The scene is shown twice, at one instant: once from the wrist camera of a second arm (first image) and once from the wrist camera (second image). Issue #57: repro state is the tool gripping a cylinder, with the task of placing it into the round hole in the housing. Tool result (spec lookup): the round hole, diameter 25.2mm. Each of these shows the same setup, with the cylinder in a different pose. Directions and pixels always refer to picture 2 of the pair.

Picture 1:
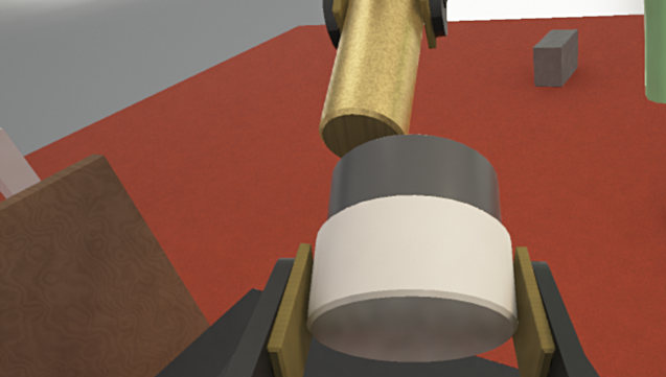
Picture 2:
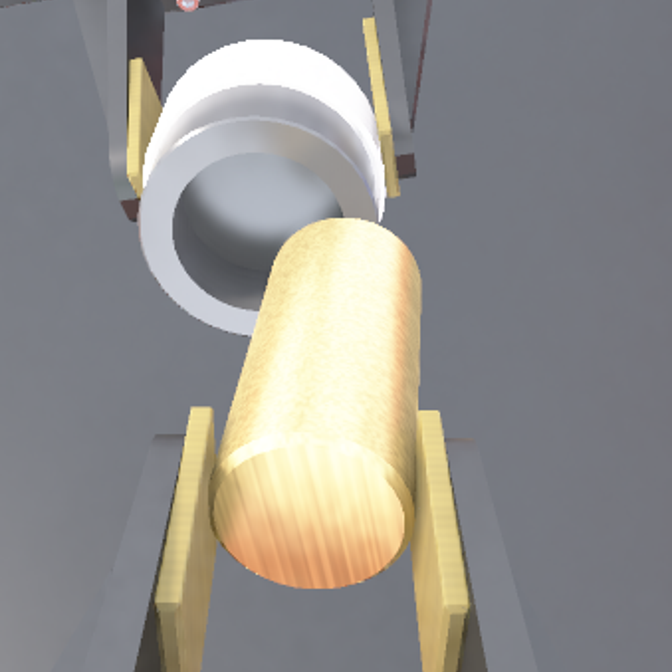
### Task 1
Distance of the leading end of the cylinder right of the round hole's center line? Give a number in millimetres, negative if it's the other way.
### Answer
12.4

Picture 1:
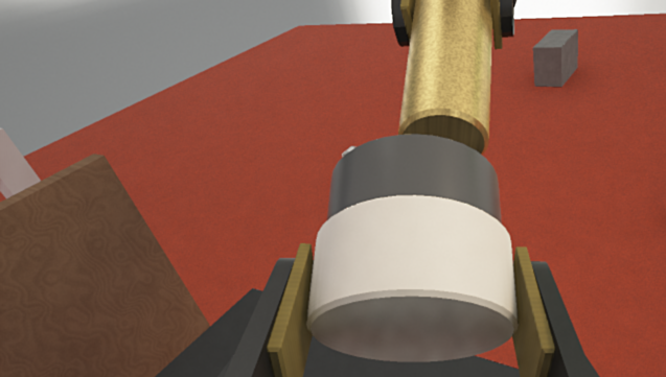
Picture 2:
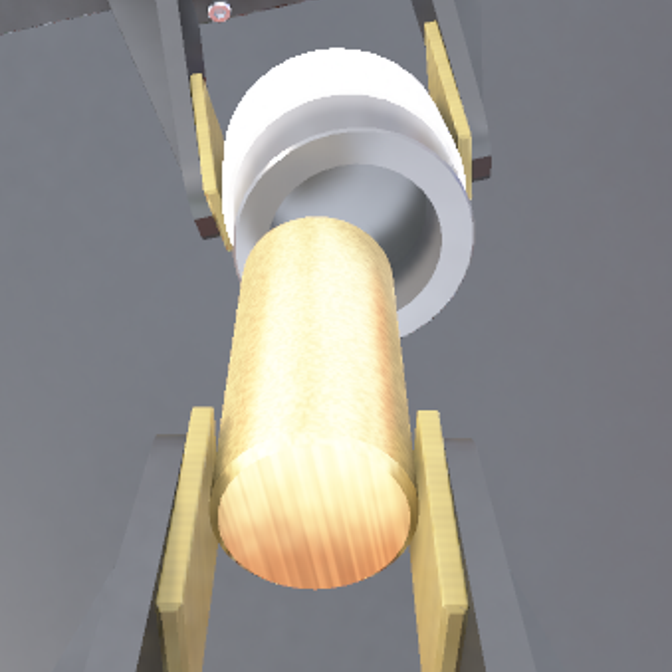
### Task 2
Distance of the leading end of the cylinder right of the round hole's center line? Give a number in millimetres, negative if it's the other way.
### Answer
-6.0
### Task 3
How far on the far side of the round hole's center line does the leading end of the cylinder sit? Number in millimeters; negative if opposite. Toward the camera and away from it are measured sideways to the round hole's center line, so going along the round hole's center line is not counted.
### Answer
-1.5
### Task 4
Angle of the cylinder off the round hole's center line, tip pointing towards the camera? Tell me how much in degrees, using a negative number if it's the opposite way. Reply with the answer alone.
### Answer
-1

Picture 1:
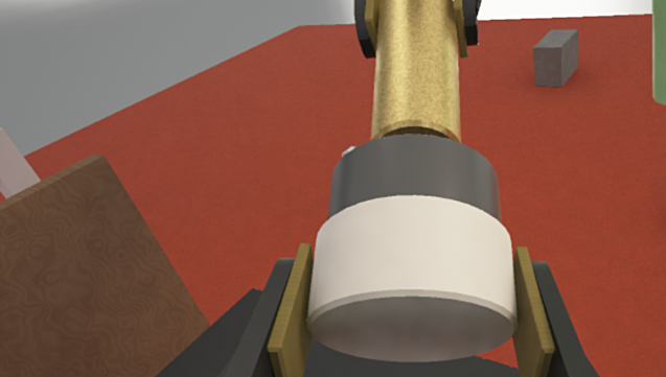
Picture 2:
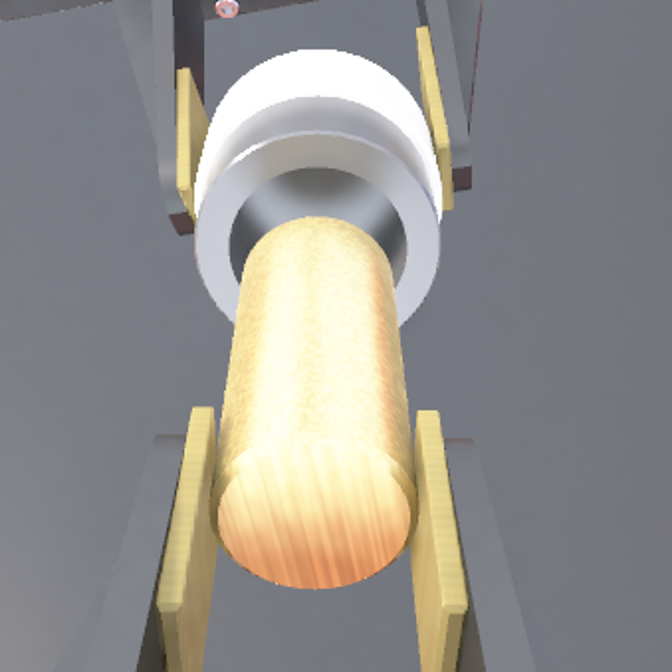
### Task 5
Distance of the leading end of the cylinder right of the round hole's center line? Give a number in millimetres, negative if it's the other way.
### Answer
0.0
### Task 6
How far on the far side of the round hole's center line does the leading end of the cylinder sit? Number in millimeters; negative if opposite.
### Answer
0.0
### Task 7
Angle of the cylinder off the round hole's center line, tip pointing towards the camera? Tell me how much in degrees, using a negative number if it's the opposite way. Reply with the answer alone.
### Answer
0
